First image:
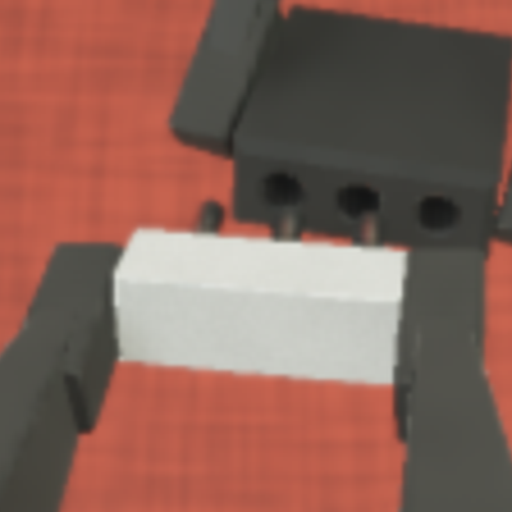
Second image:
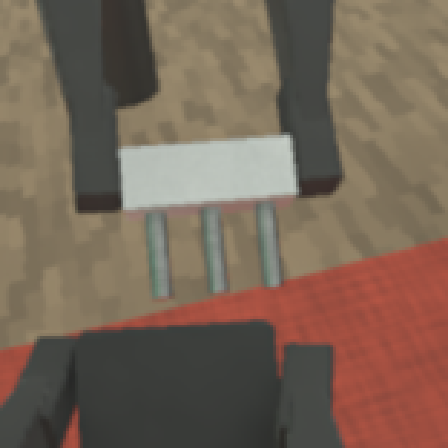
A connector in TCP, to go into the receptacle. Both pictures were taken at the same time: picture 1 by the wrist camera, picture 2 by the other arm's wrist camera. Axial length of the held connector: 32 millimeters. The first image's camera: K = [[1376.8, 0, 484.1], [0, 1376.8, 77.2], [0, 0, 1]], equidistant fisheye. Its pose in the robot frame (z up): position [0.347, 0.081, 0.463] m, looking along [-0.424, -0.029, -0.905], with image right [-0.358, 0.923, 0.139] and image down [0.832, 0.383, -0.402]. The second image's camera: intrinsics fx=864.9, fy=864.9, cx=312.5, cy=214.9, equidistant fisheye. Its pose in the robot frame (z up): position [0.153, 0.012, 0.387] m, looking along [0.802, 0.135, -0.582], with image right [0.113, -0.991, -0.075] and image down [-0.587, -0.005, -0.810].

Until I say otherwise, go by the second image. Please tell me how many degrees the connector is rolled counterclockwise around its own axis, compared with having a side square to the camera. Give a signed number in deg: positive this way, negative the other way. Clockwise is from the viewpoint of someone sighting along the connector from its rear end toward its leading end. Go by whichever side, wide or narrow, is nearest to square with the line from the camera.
+3
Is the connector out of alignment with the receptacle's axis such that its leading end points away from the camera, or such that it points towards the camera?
Away
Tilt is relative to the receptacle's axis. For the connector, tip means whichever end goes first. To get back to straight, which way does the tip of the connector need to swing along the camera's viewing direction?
Toward the camera
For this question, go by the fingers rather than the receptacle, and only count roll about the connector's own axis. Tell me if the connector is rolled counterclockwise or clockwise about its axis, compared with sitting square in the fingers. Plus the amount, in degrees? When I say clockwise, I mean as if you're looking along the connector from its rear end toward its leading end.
Clockwise, 4°
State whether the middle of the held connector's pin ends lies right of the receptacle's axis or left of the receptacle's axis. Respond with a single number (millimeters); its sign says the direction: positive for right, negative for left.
+9
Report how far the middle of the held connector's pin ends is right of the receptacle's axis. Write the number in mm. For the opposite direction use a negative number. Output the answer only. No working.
+9
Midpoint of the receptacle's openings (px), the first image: (358,204)
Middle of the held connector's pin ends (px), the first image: (290,219)
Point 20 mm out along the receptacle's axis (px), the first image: (337,283)
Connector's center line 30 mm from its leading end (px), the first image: (257,324)
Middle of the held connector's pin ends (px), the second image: (218,293)
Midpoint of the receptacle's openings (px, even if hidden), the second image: (178,330)
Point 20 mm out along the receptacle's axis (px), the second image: (173,240)
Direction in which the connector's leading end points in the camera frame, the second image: [0.12, 0.98, -0.18]
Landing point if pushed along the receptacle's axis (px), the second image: (221,326)
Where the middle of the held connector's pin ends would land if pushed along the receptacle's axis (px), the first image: (299,192)
